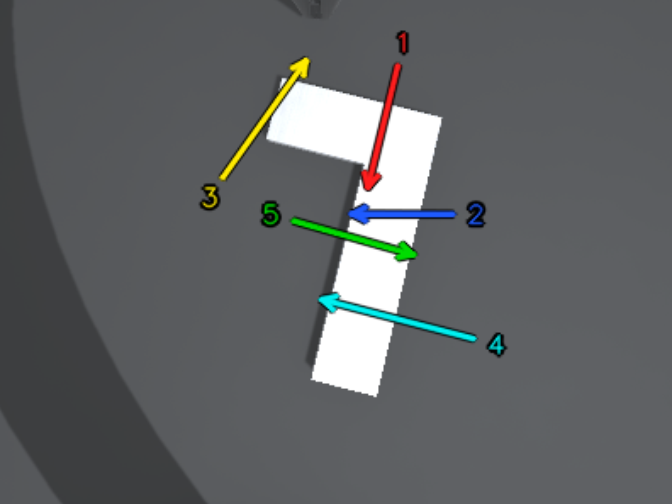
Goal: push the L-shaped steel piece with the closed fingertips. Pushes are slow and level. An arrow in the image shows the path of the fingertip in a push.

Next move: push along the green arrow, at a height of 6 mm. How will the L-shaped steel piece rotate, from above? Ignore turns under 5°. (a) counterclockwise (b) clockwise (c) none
a
